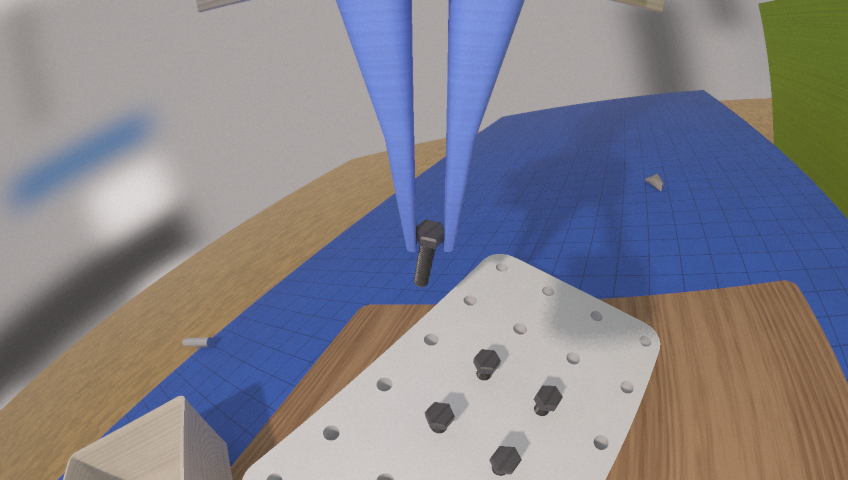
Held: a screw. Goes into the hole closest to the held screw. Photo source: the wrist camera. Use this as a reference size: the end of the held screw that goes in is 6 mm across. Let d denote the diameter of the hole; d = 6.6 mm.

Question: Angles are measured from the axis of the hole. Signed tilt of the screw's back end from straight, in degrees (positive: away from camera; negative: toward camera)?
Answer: -10°

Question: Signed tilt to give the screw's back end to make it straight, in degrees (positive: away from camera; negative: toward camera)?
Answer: +10°

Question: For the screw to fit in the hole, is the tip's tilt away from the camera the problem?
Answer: Yes

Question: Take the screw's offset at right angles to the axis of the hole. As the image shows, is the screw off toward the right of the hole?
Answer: No

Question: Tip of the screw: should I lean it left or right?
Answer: Right.

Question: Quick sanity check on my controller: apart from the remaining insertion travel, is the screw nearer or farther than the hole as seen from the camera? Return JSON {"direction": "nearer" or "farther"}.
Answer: {"direction": "farther"}

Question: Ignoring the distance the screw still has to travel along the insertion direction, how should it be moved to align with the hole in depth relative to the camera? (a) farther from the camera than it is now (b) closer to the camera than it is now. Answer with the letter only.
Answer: b
